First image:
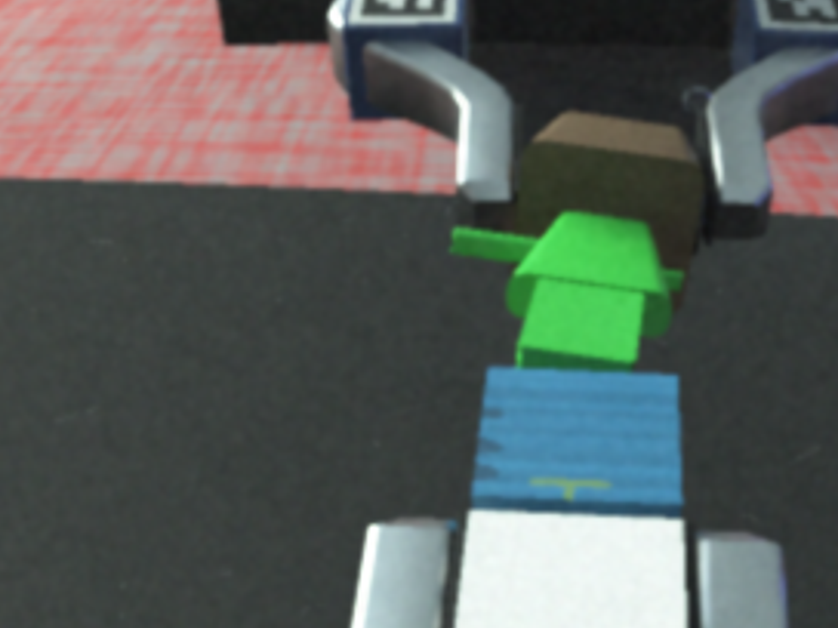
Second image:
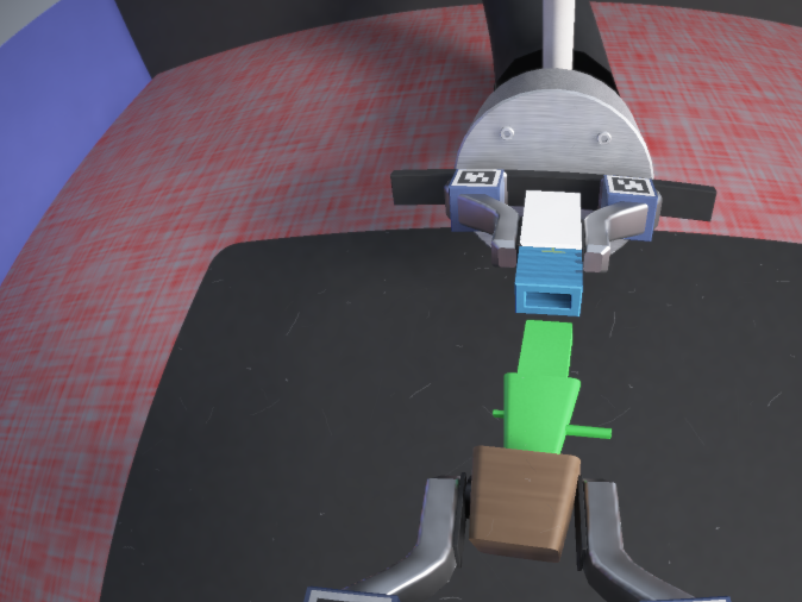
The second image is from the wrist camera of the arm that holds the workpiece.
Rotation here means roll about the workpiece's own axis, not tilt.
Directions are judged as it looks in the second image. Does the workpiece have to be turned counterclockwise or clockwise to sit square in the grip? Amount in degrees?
5.5 degrees clockwise
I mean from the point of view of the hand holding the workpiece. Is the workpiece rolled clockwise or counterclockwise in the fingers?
Counterclockwise
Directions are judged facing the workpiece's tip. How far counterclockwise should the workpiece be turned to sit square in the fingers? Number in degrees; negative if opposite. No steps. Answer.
5.5
